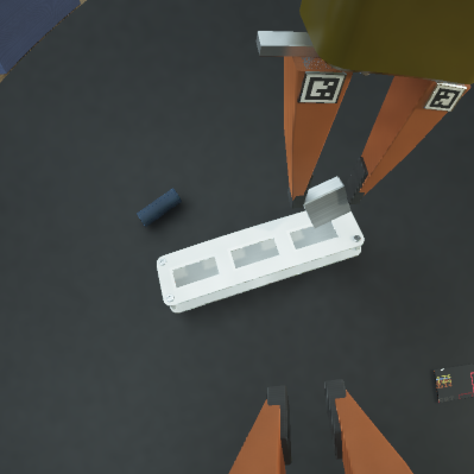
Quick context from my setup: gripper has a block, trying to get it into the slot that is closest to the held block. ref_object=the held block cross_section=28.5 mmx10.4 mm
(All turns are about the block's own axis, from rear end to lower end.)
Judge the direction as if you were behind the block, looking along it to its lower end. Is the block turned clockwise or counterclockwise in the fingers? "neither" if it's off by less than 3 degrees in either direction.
counterclockwise
